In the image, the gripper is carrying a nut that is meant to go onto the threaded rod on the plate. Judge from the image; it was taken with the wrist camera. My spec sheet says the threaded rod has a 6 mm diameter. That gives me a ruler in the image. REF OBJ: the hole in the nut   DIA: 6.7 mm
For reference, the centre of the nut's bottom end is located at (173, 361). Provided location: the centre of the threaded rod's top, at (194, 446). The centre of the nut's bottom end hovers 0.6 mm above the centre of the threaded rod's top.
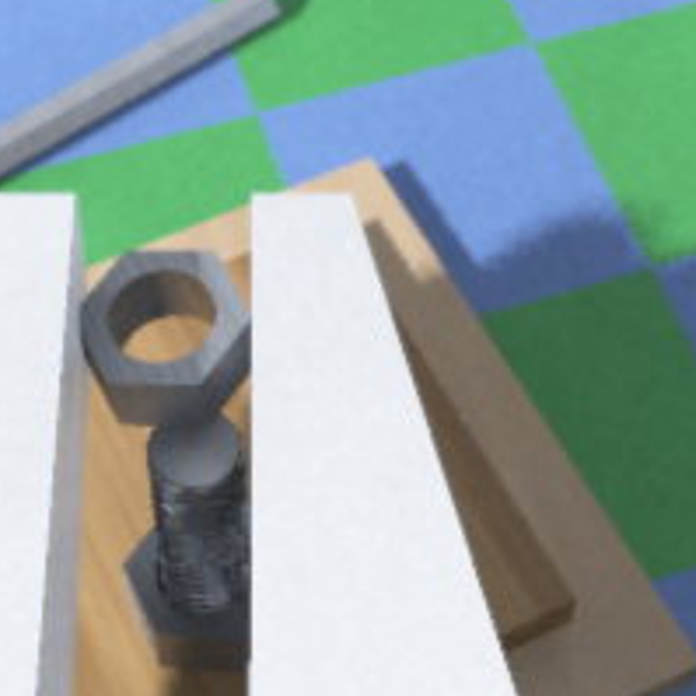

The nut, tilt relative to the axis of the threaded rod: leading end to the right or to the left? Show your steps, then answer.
Leading end at (173, 361)
10 mm back along its center line: (149, 268)
If it were straight, that would be at (164, 267)
The difference has a component of 14.7 px to the left
At about 17.16 px/mm, that's 14.7 / 17.16 = 0.9 mm
Its back end leans asin(0.9 / 10) = 5° that way, so its leading end points to the right
Final answer: Right
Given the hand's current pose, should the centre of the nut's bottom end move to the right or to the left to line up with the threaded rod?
Right
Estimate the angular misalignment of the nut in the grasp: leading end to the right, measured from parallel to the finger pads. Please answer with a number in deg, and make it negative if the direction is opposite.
6
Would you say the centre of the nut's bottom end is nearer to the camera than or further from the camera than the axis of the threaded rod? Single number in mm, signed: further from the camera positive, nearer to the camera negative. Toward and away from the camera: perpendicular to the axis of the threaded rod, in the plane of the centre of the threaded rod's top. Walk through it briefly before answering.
Leading end at (173, 361), threaded rod at (194, 446)
Gap along the axis ≈ 0.6 mm
Pushed straight on, it lands at (173, 366)
Its miss has a component of 81.4 px further from the camera
Scale that way ≈ 14.01 px/mm
Offset = 81.4 / 14.01 = 5.8 mm
Final answer: 5.8
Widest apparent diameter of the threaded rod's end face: 96 px
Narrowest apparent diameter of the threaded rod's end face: 82 px
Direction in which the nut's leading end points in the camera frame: [0.11, 0.64, 0.76]
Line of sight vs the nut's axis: 34°
